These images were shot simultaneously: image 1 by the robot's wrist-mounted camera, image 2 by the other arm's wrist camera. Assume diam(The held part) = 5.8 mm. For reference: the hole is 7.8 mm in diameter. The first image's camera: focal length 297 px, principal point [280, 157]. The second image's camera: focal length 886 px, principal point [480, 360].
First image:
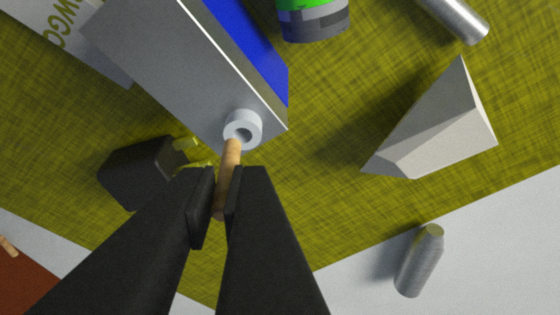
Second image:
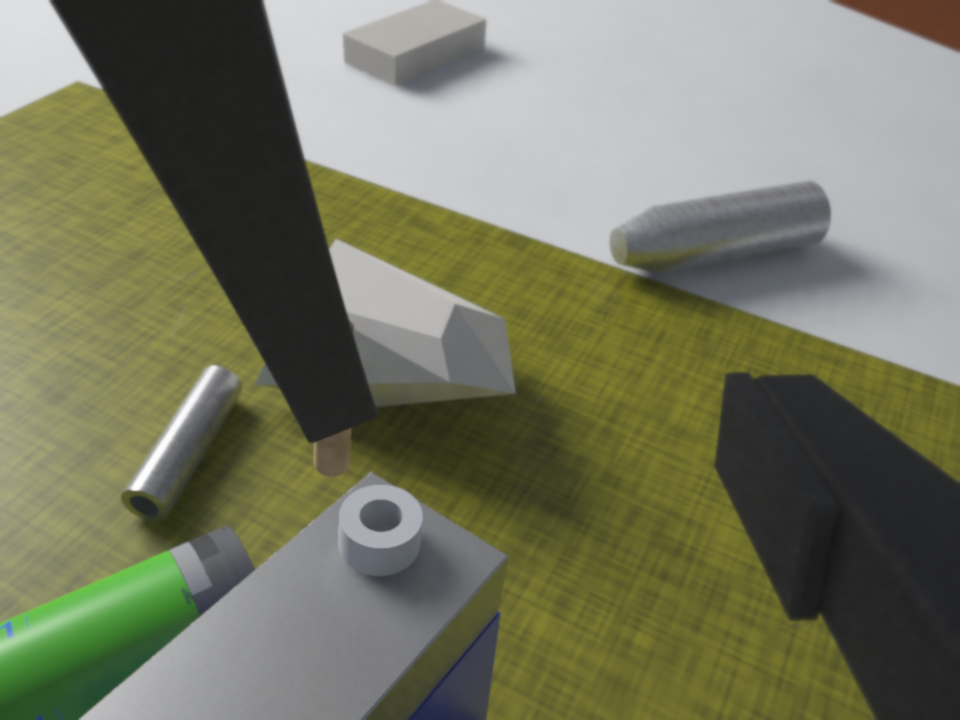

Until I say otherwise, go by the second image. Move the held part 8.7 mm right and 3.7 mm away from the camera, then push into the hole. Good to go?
Yes. It's already straight, so go ahead.
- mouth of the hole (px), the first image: [242, 135]
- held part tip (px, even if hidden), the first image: [232, 143]
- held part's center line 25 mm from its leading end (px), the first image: [223, 202]
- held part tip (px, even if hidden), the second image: [331, 466]
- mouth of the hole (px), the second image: [381, 515]
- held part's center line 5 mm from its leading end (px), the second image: [332, 445]
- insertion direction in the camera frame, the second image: [-0.11, 0.78, 0.62]
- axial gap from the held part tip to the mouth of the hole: 16.1 mm
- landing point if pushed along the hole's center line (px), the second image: [331, 531]
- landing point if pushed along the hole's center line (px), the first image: [237, 115]
